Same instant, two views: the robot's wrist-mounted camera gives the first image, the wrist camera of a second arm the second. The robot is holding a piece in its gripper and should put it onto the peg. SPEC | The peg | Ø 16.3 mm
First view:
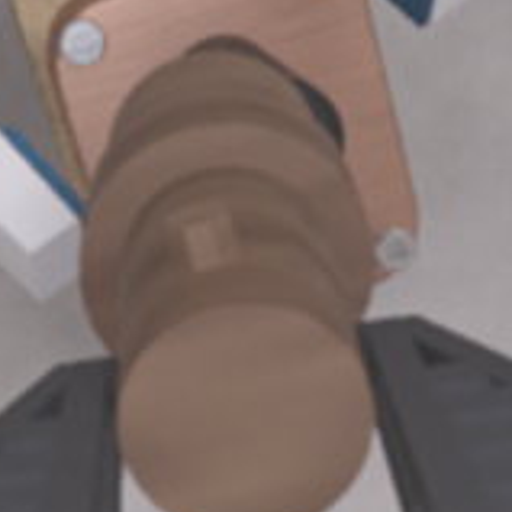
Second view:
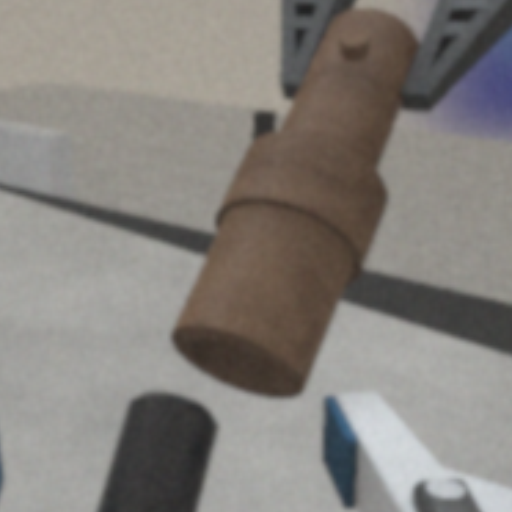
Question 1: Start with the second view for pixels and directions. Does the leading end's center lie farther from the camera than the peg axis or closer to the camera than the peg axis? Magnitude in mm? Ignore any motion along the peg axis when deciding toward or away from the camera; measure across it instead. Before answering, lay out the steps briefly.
The second view: leading end at [235, 364], peg at [176, 404]
The first view: leading end at [213, 155], peg at [283, 147]
Let g be the gap along the axis, d the offset away from the second view's camera, and s the offset to the right in the second view
s ≈ 8.1 mm
In the second view it looks 9.2 mm out along the axis: 0.96 g - 0.28 d + 0.01 s = 9.2
In the first view it looks -5.3 mm out along the axis: 0.28 g + 0.93 d - 0.25 s = -5.3
Solving: g = 7.8 mm, d = -5.9 mm
Final answer: 5.9 mm closer
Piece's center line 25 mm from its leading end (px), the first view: [221, 223]
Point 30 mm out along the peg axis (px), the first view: [342, 203]
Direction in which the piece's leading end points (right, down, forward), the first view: [0.00, -0.35, 0.94]
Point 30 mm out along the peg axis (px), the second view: [217, 255]
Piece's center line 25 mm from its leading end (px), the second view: [287, 244]
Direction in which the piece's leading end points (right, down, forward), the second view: [-0.40, 0.86, -0.31]
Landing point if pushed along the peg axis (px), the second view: [224, 407]
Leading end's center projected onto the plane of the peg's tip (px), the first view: [202, 143]

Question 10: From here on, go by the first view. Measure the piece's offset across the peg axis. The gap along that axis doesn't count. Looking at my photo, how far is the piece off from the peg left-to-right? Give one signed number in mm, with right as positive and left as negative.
-10.0 mm

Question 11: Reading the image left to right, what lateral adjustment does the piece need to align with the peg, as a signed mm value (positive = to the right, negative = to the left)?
+10.0 mm

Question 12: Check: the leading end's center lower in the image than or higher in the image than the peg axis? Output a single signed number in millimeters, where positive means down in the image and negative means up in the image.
-0.8

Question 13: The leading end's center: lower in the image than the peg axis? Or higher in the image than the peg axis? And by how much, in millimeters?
0.8 mm higher

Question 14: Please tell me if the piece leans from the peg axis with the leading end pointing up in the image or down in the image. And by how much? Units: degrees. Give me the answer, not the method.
4° up
